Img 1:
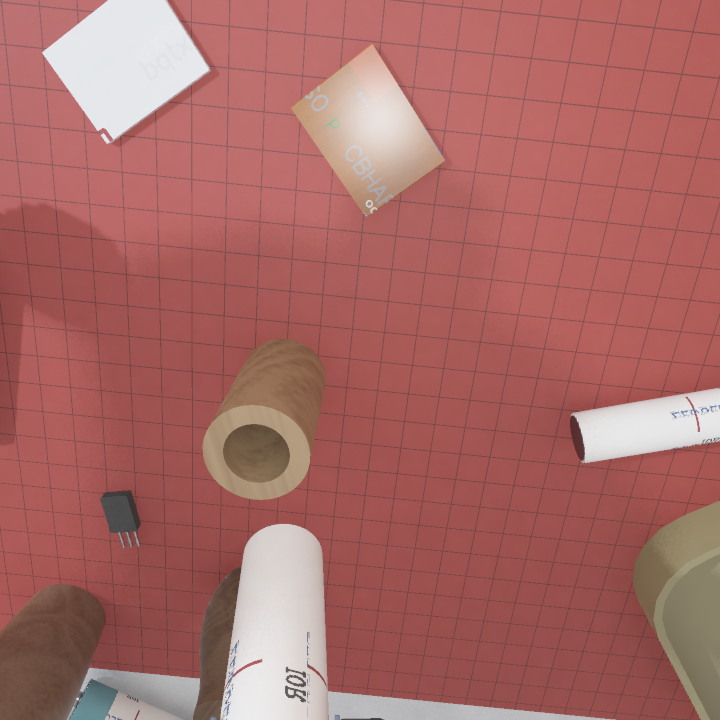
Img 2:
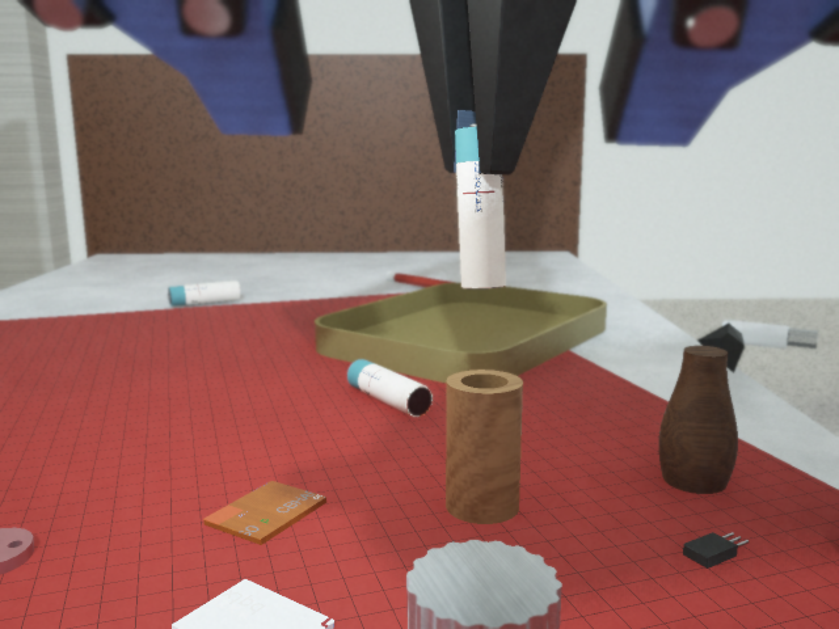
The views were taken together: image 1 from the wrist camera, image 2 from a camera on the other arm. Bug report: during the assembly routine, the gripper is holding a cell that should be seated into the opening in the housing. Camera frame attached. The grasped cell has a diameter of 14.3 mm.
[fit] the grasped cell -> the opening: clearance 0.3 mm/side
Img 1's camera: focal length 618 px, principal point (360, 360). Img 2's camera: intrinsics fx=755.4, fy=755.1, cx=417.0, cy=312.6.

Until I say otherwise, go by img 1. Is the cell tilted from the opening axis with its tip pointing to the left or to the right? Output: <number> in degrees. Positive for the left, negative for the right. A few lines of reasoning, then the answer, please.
Tip at (283, 555)
30 mm back along its center line: (275, 698)
If it were straight, that would be at (251, 699)
The difference has a component of 23.4 px to the right
At about 7.25 px/mm, that's 23.4 / 7.25 = 3.2 mm
Its back end leans asin(3.2 / 30) = 6° that way, so its tip points to the left
=> 6
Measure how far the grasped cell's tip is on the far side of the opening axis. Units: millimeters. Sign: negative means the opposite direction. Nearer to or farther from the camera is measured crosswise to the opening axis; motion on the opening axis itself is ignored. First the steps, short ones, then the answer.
Img 1: tip at (283, 555), opening at (256, 453)
Img 2: tip at (483, 286), opening at (484, 381)
Let g be the gap along the axis, d the offset away from img 1's camera, and s the offset to the right in img 1
s ≈ 10.9 mm
In img 1 it looks 15.6 mm out along the axis: 0.53 g + 0.85 d - 0.06 s = 15.6
In img 2 it looks 30.2 mm out along the axis: 0.95 g + 0.06 d + 0.3 s = 30.2
Solving: g = 28.3 mm, d = 1.5 mm
=> 1.5
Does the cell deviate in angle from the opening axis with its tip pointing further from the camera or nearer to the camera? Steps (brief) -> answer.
If it were straight, the cell would be seen about 40° from end-on
It's seen about 39° from end-on
Its back end leans 40 - 39 = 1° nearer to the camera, so its tip points further from the camera
=> Further
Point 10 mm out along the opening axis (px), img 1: (247, 478)
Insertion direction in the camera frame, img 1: [0.03, -0.36, 0.93]
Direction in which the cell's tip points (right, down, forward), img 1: [-0.08, -0.36, 0.93]
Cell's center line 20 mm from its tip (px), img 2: (481, 224)
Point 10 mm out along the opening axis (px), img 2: (485, 350)
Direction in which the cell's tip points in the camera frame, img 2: [0.05, 0.99, 0.12]
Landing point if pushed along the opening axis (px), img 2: (482, 370)
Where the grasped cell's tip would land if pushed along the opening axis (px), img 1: (301, 472)
